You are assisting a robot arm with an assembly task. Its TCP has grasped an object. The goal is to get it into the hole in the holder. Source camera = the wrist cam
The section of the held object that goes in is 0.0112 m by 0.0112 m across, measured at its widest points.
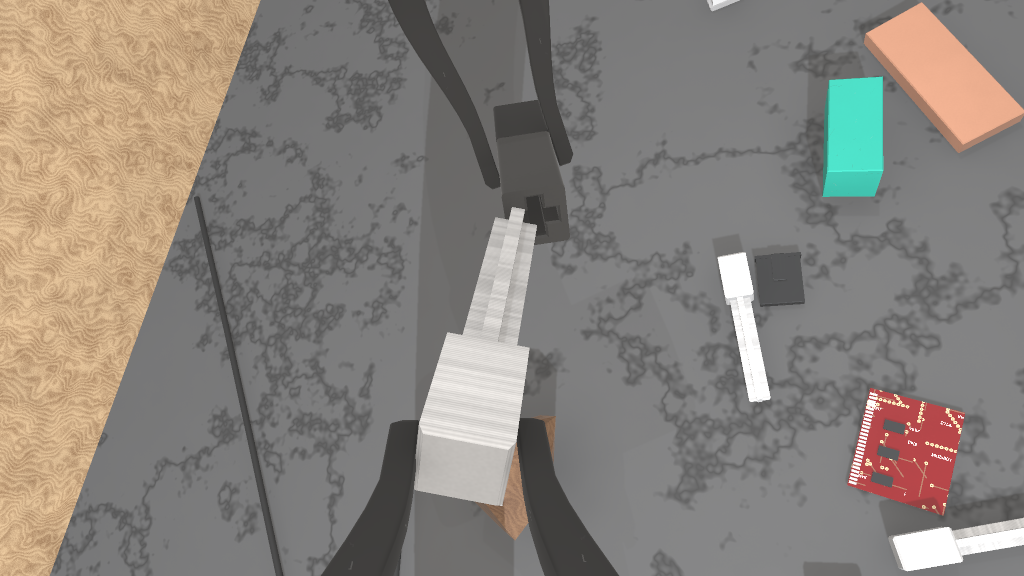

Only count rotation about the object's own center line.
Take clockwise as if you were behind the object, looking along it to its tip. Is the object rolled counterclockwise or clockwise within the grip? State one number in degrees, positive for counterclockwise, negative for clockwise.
-7
